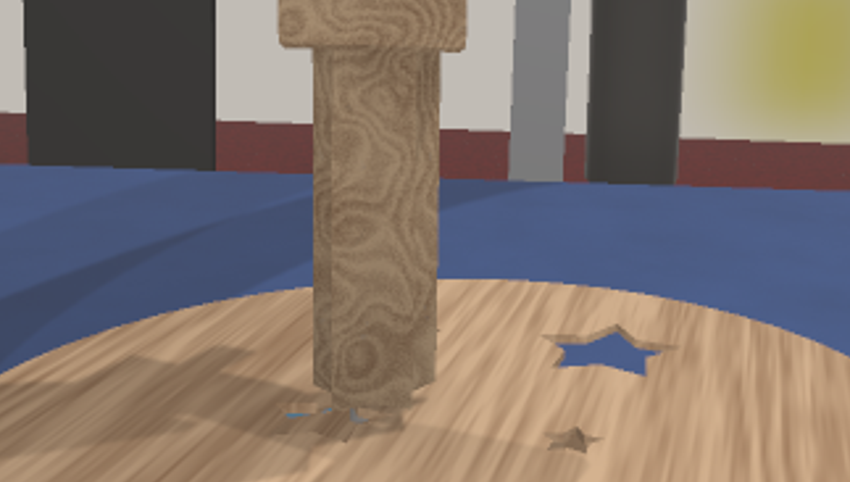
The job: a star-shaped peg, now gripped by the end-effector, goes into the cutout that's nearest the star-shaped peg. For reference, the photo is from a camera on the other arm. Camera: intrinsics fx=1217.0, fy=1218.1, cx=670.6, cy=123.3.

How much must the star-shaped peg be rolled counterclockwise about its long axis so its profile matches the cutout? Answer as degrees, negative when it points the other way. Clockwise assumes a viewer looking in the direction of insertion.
-16

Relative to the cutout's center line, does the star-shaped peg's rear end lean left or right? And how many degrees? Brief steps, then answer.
Tip at [374, 390]
50 mm back along its center line: [376, 144]
If it were straight, that would be at [379, 144]
The difference has a component of 3.2 px left
At about 5.33 px/mm, that's 3.2 / 5.33 = 0.6 mm
Its rear end leans asin(0.6 / 50) = 1° that way, so its tip points right
=> 1° left
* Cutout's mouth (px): [327, 417]
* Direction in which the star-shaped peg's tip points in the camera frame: [-0.05, 0.99, 0.16]
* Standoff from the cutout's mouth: 3.6 mm
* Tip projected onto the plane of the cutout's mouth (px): [373, 407]
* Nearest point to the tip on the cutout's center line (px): [327, 399]
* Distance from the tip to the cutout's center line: 9.6 mm
